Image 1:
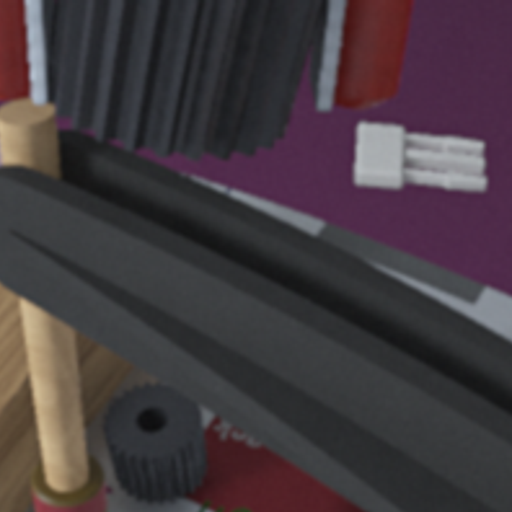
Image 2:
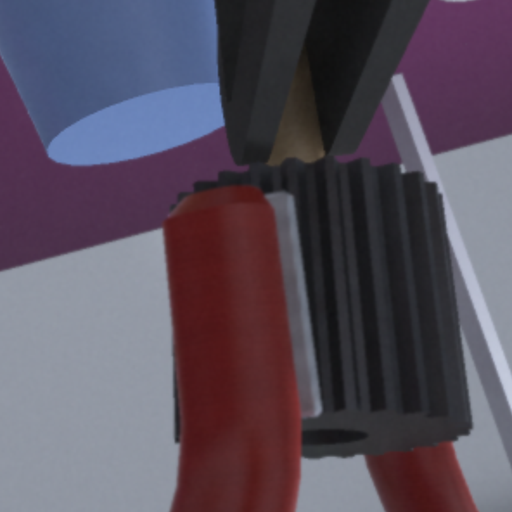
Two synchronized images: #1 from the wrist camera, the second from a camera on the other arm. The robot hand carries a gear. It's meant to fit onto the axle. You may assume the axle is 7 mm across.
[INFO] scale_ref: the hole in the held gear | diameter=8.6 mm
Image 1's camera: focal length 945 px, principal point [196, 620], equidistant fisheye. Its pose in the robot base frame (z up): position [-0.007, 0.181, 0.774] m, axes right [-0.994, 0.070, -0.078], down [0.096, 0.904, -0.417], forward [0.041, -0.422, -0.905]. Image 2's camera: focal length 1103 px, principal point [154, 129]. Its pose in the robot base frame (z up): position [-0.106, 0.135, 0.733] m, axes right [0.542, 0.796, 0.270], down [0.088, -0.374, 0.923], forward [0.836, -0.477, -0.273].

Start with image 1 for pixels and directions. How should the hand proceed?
Tilt the gear's rear end 9° left, pivoting on its leading end. Shift the gear 16.1 mm left and 8.4 mm away from the camera. Then slide it straight on.
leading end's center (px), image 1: [167, 101]
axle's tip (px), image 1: [25, 111]
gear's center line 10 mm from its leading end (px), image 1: [183, 20]
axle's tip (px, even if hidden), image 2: [302, 207]
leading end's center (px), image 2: [303, 209]
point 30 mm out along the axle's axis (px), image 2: [347, 477]
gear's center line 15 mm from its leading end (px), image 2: [315, 360]
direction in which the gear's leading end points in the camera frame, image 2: [-0.01, -0.91, 0.42]
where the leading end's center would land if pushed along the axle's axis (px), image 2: [296, 167]
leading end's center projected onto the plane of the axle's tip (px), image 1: [167, 135]
